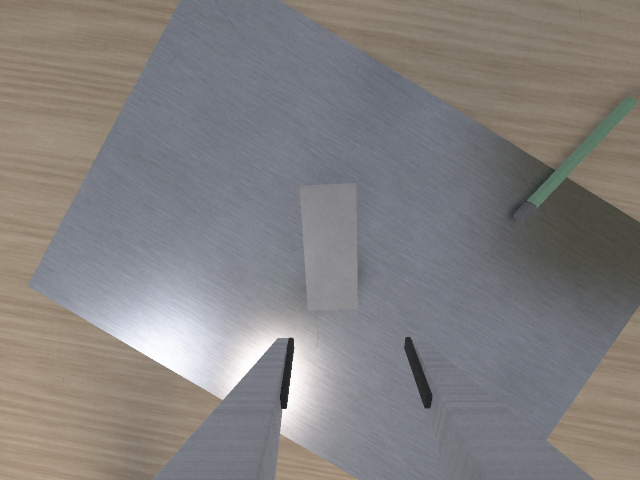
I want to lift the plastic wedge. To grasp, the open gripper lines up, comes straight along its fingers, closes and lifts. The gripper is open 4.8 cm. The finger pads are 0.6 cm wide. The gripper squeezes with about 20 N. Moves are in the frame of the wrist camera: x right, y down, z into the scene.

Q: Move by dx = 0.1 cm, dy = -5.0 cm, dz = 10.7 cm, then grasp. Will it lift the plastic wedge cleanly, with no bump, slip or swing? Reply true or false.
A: false

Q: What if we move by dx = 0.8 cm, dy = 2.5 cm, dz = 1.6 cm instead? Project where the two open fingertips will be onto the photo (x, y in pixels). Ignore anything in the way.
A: (313, 382) and (411, 382)

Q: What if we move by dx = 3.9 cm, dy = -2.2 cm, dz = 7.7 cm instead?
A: (359, 273) and (429, 272)

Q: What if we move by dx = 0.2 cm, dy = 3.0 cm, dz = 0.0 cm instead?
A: (299, 410) and (409, 410)

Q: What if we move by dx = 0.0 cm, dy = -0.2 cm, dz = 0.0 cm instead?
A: (294, 338) and (404, 337)
